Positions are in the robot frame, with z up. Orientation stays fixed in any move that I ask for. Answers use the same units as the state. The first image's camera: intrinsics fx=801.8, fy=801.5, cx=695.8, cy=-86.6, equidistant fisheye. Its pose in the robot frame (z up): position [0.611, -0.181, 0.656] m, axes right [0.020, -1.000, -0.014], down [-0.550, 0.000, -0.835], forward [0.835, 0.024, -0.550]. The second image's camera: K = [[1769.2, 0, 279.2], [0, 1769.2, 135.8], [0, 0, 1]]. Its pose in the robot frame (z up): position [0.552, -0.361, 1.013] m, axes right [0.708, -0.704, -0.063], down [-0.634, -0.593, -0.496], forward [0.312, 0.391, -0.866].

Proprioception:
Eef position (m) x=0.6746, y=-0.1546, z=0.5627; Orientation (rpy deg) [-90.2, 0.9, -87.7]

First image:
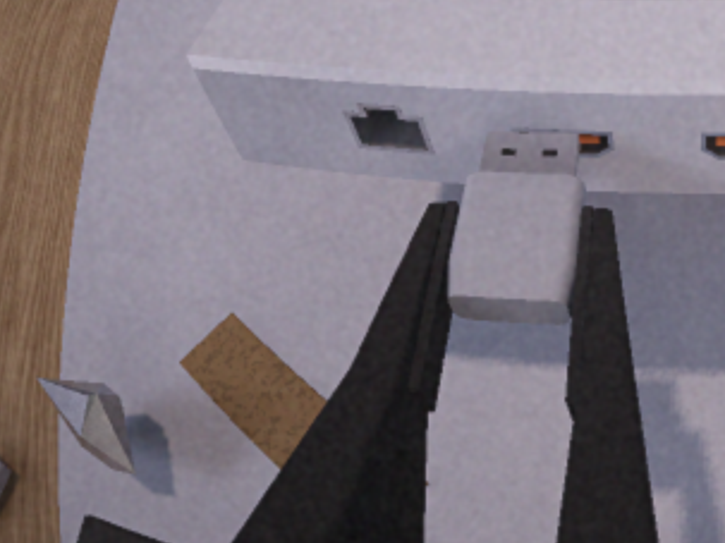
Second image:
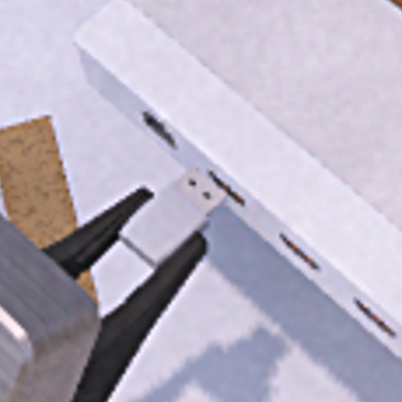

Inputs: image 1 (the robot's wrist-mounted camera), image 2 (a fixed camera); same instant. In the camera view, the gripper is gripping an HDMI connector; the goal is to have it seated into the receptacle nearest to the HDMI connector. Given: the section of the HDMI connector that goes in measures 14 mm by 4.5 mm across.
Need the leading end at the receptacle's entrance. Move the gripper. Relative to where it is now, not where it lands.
x=0.0030, y=-0.0035, z=-0.0038
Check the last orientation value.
[-90.2, 0.9, -87.7]
